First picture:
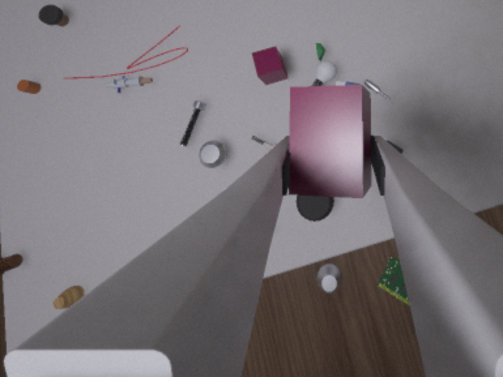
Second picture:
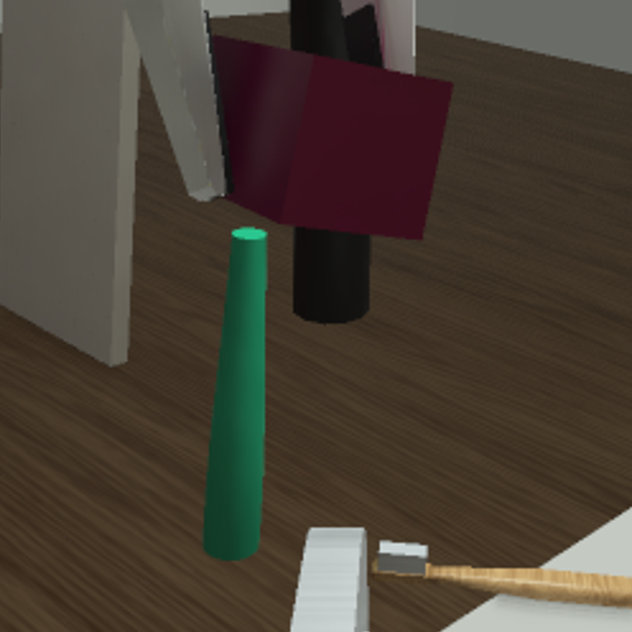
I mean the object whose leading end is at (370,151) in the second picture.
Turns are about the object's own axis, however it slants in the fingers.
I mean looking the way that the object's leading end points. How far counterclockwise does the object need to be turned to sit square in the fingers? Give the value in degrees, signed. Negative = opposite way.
-13.2
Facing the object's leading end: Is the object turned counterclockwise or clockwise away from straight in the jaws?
Clockwise
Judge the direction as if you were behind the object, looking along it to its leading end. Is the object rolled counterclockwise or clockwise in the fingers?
Counterclockwise
